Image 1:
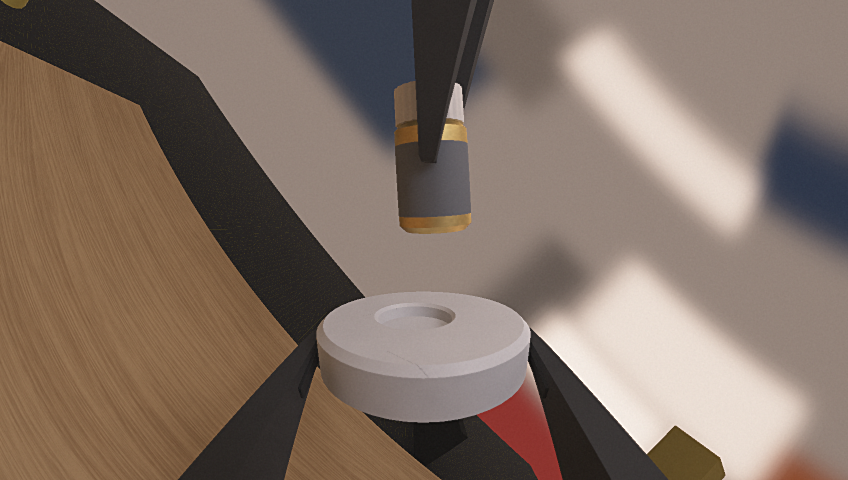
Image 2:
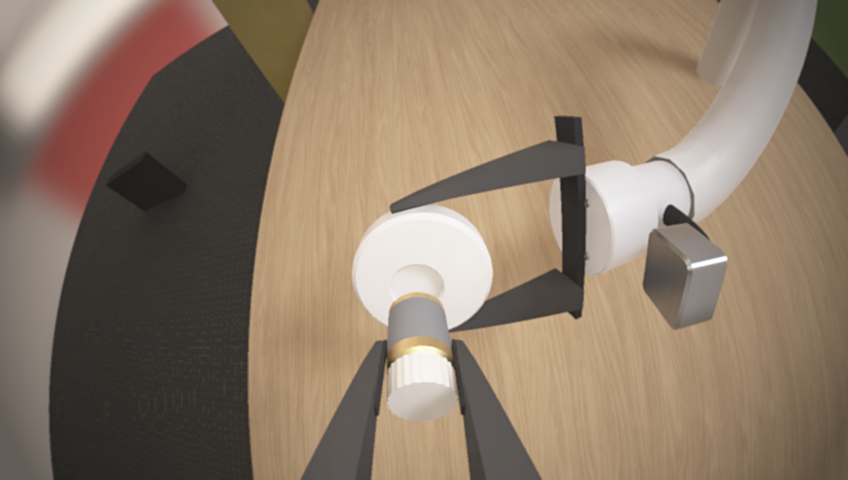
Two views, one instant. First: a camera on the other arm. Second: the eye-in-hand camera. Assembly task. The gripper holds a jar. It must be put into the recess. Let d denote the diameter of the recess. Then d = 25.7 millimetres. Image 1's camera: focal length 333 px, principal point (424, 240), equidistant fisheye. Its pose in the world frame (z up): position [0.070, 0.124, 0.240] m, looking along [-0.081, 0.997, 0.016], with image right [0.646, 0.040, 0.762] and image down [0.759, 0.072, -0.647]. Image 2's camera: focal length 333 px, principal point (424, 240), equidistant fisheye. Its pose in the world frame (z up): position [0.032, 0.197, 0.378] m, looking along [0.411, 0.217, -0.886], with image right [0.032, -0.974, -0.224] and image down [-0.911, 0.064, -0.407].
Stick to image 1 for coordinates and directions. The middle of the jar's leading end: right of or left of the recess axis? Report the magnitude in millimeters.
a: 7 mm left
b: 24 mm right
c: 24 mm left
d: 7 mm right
d
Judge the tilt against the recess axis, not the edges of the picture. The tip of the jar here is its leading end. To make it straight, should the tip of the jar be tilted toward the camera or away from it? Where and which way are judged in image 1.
The tip should be tilted 2° toward the camera.
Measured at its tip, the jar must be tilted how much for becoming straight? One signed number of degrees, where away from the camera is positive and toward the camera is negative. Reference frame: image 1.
-2°
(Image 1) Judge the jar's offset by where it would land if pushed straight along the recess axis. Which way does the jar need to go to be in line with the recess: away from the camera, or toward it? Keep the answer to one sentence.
It needs to go away from the camera.
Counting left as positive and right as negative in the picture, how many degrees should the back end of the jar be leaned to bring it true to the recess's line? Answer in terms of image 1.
-3°
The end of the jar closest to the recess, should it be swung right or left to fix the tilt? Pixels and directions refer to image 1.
It should be swung left.
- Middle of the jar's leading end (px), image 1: (435, 229)
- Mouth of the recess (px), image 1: (414, 314)
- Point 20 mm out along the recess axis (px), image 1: (414, 257)
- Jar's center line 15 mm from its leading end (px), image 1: (433, 183)
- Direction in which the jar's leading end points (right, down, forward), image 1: [0.05, 0.99, 0.15]
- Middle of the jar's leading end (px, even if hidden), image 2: (416, 311)
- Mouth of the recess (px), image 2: (416, 288)
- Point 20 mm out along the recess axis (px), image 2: (416, 312)
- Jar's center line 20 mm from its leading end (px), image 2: (418, 345)
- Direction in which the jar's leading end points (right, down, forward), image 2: [-0.06, -0.45, 0.89]
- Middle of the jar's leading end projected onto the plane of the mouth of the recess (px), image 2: (416, 276)
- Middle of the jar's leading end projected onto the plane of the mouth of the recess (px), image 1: (435, 316)
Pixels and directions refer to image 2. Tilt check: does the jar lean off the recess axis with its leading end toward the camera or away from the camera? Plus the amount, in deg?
Toward, 3°
